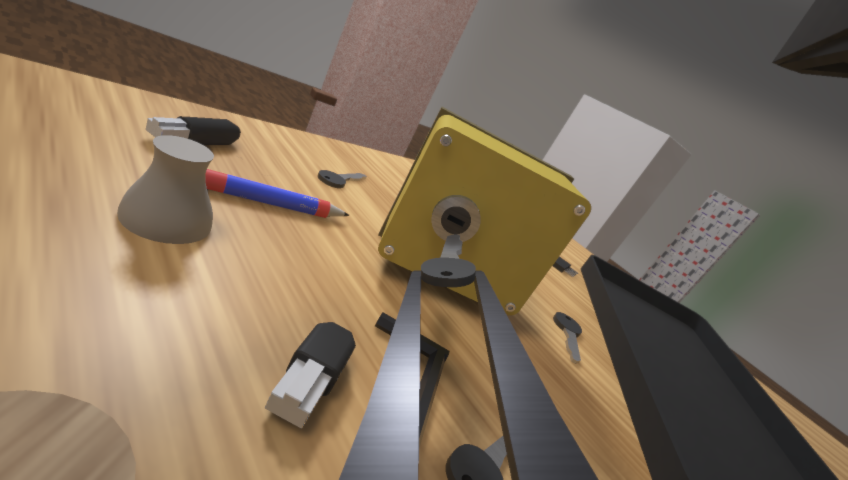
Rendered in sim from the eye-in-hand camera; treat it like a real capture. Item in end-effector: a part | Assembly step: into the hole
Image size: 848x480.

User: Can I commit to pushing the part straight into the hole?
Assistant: No. Swing the part's tail end 5° right and 6° farther from the camera, pivoting on its tip. Twist it 26° clockwise, as seen from its tail end. Move the part 3 mm closer to the camera. Then guide it straight in.
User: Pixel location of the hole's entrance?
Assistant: (455, 220)
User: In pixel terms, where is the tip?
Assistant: (456, 236)
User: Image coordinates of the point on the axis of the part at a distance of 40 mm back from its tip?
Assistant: (447, 272)
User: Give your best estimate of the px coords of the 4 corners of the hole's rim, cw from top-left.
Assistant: (449, 214), (465, 221), (462, 226), (446, 219)
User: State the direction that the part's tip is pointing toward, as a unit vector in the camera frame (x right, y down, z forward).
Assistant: [0.15, -0.31, 0.94]
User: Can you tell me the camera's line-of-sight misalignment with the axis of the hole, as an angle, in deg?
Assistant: 21°
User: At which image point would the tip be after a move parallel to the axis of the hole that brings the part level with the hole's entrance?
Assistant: (456, 225)
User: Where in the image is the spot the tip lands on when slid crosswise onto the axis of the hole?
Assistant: (456, 231)
